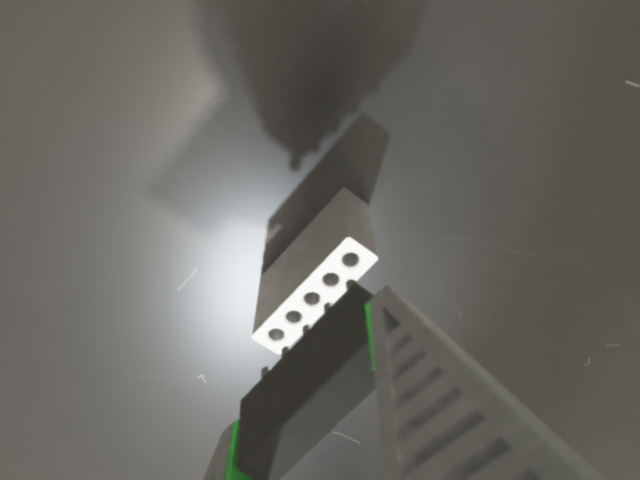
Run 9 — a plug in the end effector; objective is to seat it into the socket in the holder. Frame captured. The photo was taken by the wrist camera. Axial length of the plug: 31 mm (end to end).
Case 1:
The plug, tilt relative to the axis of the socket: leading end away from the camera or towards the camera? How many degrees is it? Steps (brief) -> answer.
If it were straight, the plug would be seen about 40° from end-on
It's seen about 34° from end-on
Its tail end leans 40 - 34 = 6° towards the camera, so its leading end points away from the camera
Answer: away, 6°
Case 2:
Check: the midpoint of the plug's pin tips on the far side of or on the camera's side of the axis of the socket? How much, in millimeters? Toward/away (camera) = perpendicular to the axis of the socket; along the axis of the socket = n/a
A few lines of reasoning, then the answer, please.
Leading end at [307, 329], socket at [312, 299]
Gap along the axis ≈ 15.5 mm
Pushed straight in, it lands at [308, 291]
Its miss has a component of 8.0 px towards the camera
Scale that way ≈ 3.01 px/mm
Offset = 8.0 / 3.01 = 2.7 mm
Answer: camera's side, 2.7 mm
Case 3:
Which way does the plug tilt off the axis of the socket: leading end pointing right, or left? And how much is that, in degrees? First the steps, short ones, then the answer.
Leading end at [307, 329]
30 mm back along its center line: [316, 414]
If it were straight, that would be at [306, 425]
The difference has a component of 10.3 px right
At about 4.99 px/mm, that's 10.3 / 4.99 = 2.1 mm
Its tail end leans asin(2.1 / 30) = 4° that way, so its leading end points left
Answer: left, 4°
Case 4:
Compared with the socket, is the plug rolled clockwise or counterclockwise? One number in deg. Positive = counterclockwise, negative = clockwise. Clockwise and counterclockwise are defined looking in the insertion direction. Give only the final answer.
-2
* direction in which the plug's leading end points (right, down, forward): [-0.07, -0.43, 0.90]
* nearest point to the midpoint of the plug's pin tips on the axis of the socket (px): [311, 337]
